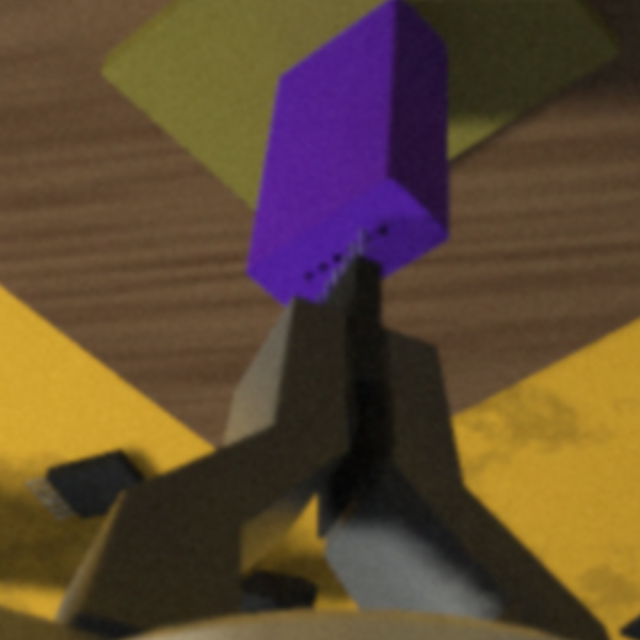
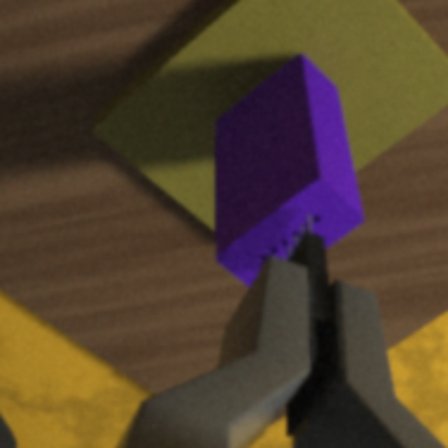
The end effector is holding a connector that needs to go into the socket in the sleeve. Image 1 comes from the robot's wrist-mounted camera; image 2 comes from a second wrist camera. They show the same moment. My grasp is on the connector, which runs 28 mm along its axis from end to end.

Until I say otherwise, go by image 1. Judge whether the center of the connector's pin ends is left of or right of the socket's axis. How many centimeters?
Left, 0.05 cm
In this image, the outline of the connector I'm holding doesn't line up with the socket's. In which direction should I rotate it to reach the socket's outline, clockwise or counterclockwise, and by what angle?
Clockwise, 23°.
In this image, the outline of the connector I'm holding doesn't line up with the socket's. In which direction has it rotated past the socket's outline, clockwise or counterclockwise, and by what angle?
Counterclockwise, 23°.
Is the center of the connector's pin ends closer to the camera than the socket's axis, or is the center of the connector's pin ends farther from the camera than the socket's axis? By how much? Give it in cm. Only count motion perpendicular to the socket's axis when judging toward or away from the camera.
Farther, 0.05 cm
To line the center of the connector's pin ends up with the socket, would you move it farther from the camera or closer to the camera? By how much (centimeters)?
Closer, 0.05 cm
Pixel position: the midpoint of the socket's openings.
(346, 254)
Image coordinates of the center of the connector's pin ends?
(341, 263)
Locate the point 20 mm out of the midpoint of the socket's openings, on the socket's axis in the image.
(337, 363)
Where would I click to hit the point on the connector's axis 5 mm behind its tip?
(340, 289)
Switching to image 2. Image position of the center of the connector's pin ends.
(292, 241)
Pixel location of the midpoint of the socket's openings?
(288, 239)
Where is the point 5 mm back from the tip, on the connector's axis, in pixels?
(293, 259)
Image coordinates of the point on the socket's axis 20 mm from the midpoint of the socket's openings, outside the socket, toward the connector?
(296, 316)
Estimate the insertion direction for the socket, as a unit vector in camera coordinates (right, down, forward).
[-0.10, -0.65, 0.75]
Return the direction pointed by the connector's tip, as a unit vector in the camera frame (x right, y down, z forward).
[-0.07, -0.65, 0.76]
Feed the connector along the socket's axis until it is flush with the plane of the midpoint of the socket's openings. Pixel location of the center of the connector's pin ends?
(291, 237)
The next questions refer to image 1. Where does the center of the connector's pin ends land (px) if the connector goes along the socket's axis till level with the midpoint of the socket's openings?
(342, 256)
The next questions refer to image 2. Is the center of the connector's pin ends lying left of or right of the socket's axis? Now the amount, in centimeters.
Right, 0.06 cm
